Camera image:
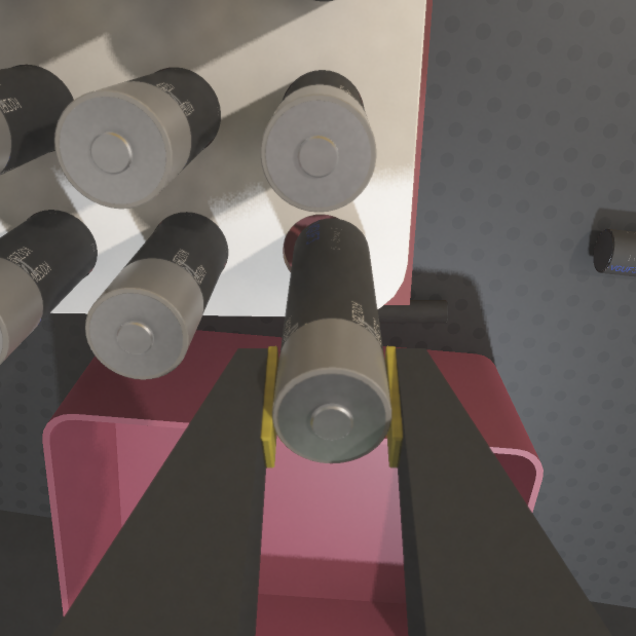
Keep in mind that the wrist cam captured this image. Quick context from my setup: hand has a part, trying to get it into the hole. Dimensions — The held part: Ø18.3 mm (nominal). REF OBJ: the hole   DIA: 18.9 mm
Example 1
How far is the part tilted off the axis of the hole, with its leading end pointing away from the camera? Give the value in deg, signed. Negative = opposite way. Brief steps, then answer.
Leading end at (331, 253)
50 mm back along its center line: (331, 366)
If it were straight, that would be at (331, 350)
The difference has a component of 16.0 px farther from the camera
At about 5.13 px/mm, that's 16.0 / 5.13 = 3.1 mm
Its back end leans asin(3.1 / 50) = 4° that way, so its leading end points closer to the camera
=> -4
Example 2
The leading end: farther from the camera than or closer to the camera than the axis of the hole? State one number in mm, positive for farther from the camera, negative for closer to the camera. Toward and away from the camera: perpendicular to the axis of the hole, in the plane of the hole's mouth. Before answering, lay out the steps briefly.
Leading end at (331, 253), hole at (321, 251)
Gap along the axis ≈ 2.7 mm
Pushed straight in, it lands at (331, 250)
Its miss has a component of 1.9 px closer to the camera
Scale that way ≈ 3.89 px/mm
Offset = 1.9 / 3.89 = 0.5 mm
=> -0.5
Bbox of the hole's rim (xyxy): [282, 214, 359, 287]
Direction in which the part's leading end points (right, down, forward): [0.00, -0.49, 0.87]
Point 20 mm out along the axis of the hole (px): (319, 281)
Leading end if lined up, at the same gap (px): (320, 255)
